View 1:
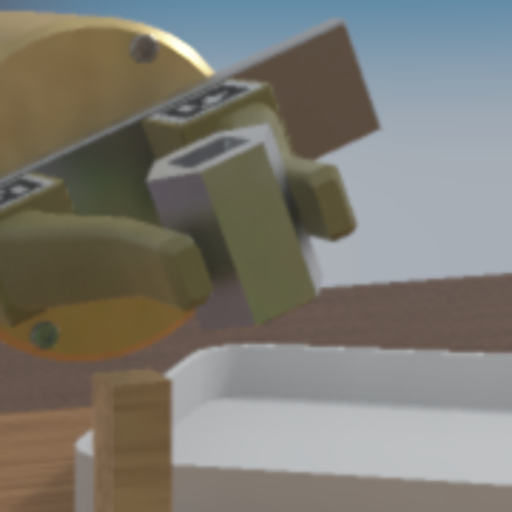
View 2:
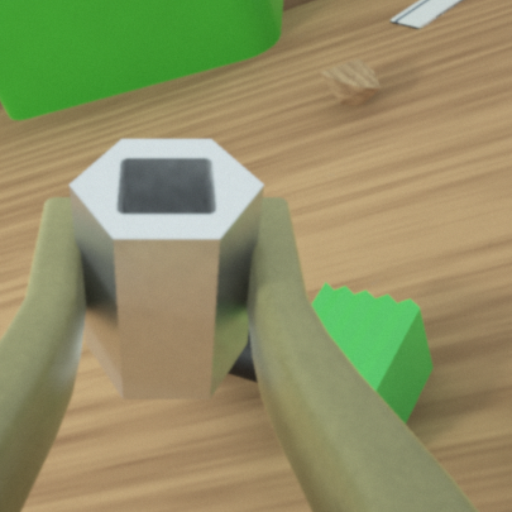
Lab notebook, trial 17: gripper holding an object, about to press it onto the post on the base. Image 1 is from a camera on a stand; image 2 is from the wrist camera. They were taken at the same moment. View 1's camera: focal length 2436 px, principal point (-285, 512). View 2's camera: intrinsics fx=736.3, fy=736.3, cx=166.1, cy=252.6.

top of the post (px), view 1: (132, 376)
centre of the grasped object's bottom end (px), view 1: (263, 304)
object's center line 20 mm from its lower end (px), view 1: (218, 181)
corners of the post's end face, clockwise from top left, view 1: (91, 373), (150, 368), (173, 380), (113, 385)
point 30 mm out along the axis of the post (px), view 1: (132, 178)
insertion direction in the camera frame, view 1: [0.04, 0.97, 0.25]
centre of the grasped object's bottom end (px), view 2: (166, 345)
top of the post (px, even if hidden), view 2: (332, 427)
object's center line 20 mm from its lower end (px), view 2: (166, 219)
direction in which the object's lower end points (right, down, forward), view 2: [0.00, 0.75, 0.66]
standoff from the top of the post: 11.2 mm
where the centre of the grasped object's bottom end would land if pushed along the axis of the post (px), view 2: (196, 399)
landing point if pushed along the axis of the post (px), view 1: (262, 379)
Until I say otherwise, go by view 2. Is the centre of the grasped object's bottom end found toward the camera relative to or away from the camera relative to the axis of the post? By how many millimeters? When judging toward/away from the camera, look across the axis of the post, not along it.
away, 13.2 mm
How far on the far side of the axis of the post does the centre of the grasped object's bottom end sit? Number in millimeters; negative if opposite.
+13.2
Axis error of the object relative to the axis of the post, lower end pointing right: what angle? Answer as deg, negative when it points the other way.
-20
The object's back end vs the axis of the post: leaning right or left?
right
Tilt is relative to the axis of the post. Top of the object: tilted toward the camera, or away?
Toward
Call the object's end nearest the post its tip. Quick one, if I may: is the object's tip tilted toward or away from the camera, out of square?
Away
